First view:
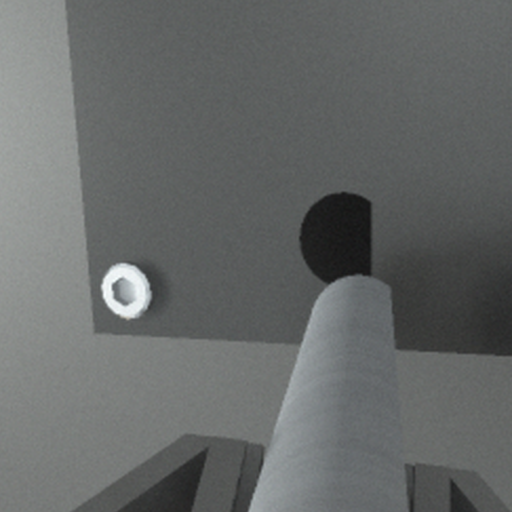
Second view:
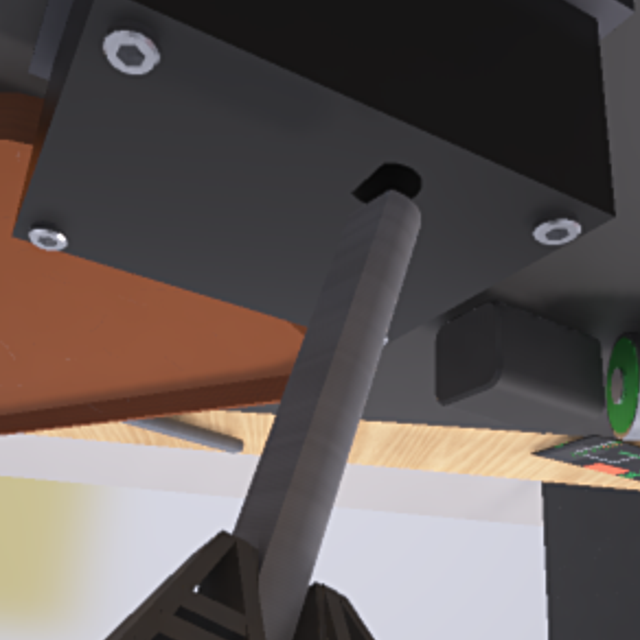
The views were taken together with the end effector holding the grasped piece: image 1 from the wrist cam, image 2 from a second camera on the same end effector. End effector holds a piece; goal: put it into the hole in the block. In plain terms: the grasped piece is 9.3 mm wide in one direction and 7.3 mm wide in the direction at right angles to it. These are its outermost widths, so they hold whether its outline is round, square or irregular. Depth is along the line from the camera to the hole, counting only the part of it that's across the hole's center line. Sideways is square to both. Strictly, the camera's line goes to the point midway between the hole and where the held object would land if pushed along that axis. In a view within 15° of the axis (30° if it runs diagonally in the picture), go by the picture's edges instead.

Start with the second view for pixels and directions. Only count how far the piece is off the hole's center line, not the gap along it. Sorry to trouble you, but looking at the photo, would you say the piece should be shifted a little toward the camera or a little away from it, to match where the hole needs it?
away
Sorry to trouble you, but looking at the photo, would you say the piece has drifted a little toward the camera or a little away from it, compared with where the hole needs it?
toward
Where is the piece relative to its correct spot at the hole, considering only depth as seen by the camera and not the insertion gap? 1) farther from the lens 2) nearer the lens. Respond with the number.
2
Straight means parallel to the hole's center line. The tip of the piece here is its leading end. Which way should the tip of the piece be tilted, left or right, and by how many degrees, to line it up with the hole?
Left, 12.7 degrees
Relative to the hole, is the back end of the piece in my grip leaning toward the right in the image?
No
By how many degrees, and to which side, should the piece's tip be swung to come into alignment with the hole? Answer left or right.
12.7 degrees, left
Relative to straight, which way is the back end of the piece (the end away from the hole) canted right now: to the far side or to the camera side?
Camera side
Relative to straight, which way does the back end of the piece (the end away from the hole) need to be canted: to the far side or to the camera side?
Far side
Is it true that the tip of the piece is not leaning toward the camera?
Yes
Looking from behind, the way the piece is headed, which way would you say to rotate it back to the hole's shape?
Counterclockwise.
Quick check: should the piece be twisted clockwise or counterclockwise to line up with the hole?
counterclockwise
